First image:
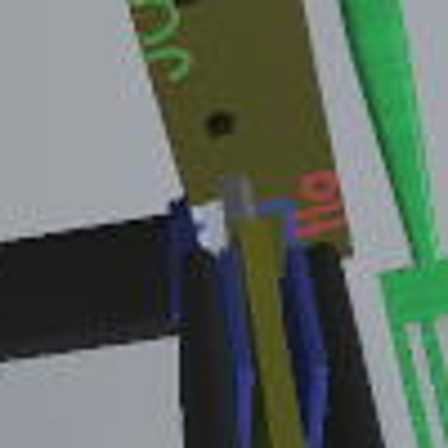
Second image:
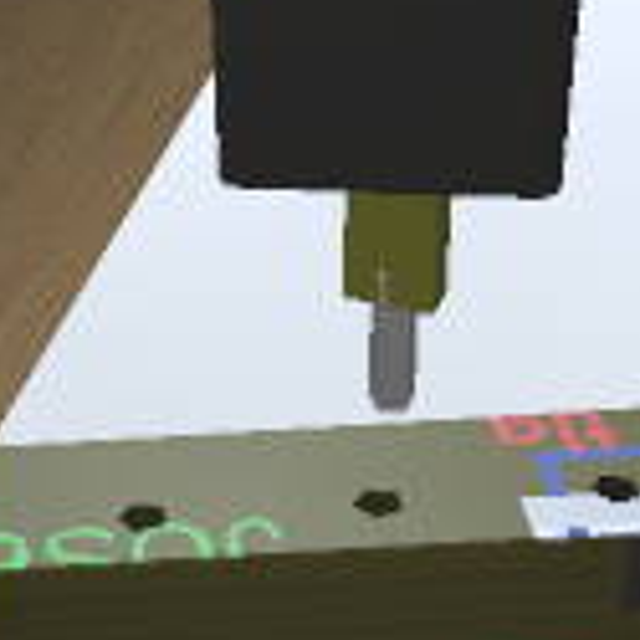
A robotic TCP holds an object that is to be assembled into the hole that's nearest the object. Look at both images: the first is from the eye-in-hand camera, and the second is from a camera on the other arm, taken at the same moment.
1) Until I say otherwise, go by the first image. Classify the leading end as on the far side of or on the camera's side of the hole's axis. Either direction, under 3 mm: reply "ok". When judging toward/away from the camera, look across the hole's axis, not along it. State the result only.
ok
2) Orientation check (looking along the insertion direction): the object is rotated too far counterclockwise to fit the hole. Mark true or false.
False
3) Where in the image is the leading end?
[233, 184]
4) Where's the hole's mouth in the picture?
[219, 125]
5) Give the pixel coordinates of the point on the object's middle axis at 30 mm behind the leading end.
[262, 376]
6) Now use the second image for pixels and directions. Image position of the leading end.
[391, 400]
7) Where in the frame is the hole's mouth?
[378, 503]
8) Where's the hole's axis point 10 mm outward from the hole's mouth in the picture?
[380, 402]
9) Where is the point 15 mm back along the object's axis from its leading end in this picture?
[396, 244]
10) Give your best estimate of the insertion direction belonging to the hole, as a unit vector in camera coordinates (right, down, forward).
[0.07, 0.88, 0.47]
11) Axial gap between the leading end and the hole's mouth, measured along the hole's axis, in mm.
11 mm
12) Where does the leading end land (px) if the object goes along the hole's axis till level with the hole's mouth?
[389, 507]
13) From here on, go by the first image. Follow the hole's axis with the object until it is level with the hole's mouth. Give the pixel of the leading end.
[214, 131]
